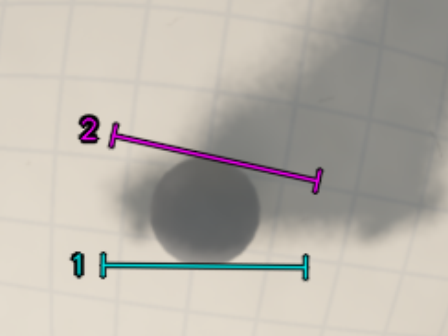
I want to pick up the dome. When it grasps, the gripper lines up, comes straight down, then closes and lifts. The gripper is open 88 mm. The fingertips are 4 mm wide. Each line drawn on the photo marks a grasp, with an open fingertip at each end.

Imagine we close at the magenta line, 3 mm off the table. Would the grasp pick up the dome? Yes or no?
No
